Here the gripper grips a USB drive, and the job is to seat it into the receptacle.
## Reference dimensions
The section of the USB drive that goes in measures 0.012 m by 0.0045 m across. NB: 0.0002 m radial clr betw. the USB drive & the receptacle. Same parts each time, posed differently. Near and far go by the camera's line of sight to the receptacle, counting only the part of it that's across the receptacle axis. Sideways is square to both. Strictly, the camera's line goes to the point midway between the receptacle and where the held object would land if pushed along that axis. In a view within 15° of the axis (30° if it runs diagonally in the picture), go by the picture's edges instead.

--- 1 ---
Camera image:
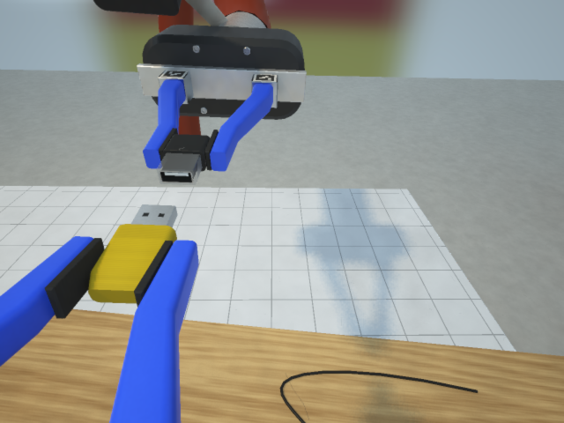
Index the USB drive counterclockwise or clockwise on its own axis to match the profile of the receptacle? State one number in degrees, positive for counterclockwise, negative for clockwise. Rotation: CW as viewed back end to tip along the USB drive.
0.0
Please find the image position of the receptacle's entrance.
[176, 177]

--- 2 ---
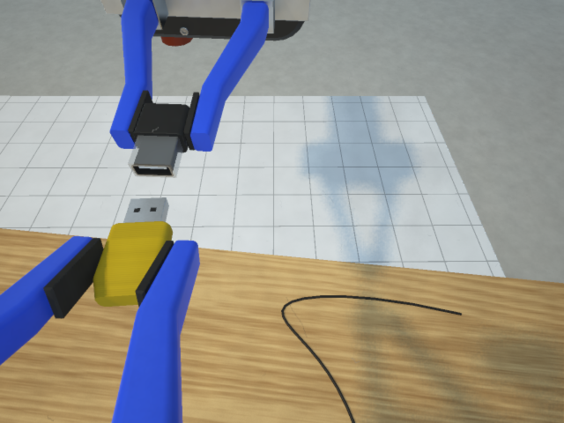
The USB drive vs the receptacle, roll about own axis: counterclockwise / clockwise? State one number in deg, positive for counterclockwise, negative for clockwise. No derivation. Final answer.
-0.4
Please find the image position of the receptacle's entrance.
[152, 170]

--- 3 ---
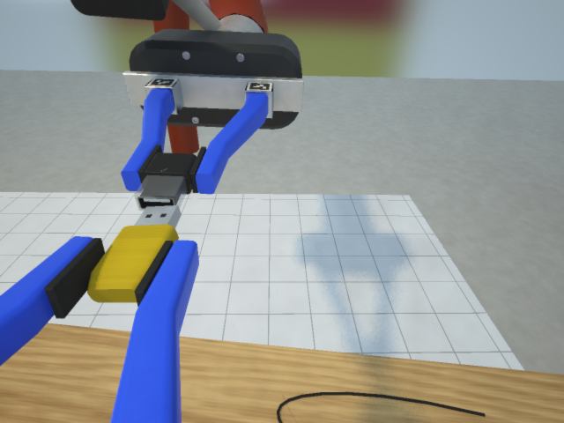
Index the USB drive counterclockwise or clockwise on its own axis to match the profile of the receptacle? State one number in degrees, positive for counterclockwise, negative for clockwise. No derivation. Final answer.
-8.4
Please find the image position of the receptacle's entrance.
[156, 203]

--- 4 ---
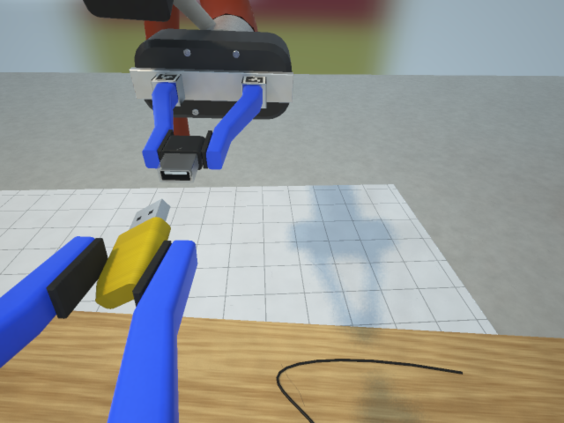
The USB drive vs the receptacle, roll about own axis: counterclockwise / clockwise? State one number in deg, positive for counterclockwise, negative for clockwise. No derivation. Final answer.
30.9
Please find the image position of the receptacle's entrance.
[175, 175]

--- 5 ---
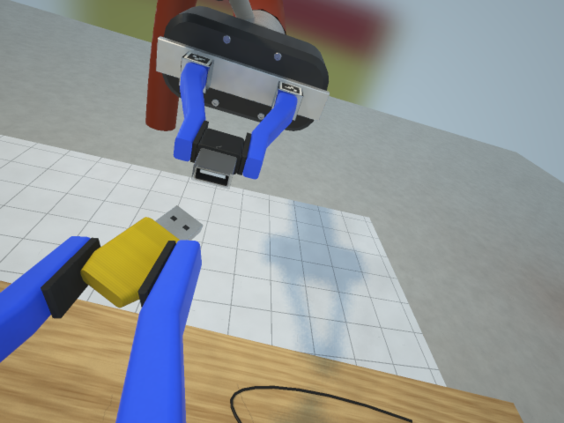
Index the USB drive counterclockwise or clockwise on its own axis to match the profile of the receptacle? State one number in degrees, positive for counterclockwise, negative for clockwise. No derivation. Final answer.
10.2
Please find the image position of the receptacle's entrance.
[212, 177]

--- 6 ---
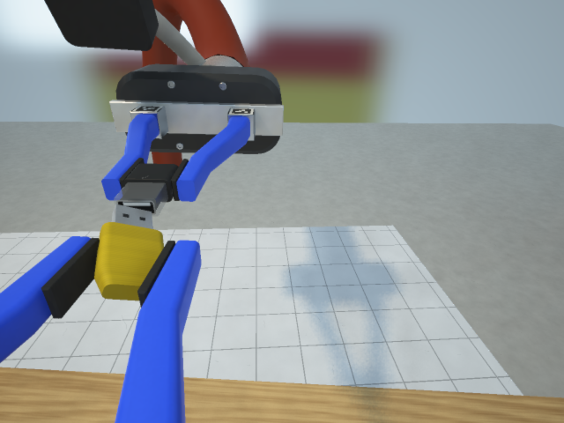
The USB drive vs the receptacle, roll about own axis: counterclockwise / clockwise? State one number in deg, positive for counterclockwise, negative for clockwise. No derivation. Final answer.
-27.7
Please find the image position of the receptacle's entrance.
[136, 207]

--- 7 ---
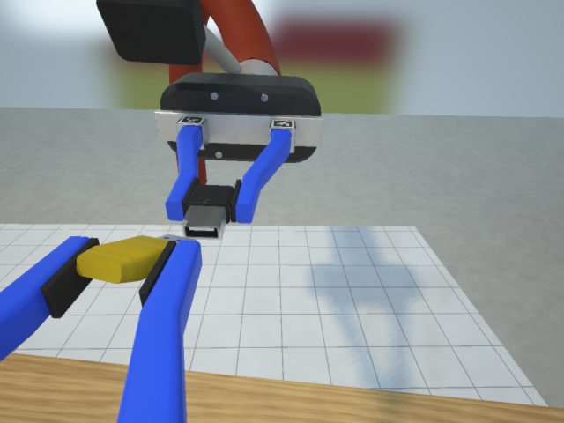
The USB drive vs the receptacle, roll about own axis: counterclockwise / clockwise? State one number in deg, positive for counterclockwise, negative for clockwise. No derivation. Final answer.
0.0
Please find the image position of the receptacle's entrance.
[201, 232]

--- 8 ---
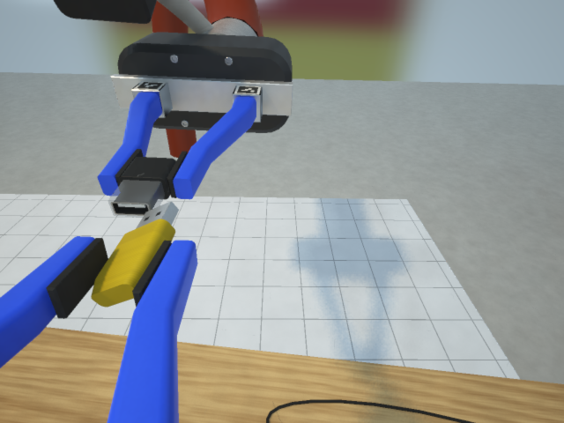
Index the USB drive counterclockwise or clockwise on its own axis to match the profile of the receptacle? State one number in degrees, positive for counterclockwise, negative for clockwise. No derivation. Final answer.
-29.3
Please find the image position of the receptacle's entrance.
[131, 209]
